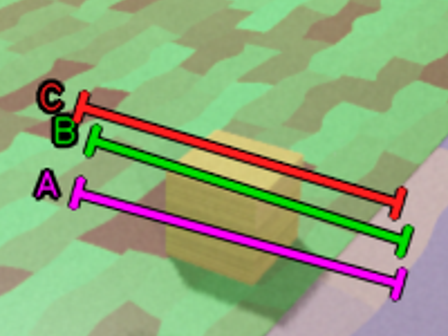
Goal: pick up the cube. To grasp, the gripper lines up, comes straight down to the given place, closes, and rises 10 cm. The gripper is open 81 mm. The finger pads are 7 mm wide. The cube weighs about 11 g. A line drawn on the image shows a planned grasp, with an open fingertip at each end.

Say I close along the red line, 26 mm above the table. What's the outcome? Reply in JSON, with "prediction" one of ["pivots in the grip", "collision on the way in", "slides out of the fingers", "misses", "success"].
{"prediction": "misses"}
